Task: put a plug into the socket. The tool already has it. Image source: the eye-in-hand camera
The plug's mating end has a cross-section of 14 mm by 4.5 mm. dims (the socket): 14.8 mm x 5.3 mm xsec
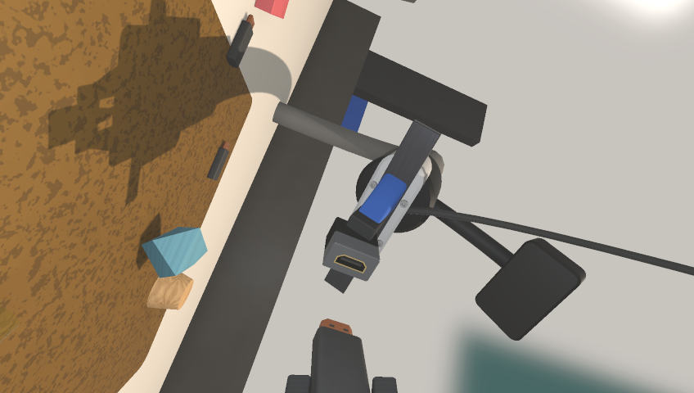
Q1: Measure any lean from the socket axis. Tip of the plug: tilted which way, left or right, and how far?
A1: 5° to the left

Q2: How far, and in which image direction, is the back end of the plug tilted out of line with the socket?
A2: 5° to the right

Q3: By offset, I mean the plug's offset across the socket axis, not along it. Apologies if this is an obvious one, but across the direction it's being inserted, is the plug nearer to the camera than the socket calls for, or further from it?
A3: further

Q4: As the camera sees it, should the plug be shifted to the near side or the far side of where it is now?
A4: the near side

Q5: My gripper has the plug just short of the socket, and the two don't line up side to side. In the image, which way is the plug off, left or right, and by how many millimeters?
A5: Left, 6 mm

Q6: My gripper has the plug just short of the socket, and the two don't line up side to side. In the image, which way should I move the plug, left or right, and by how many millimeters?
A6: Right, 6 mm

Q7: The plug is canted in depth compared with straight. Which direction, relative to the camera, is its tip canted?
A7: Away from the camera

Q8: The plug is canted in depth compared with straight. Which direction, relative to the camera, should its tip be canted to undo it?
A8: Toward the camera
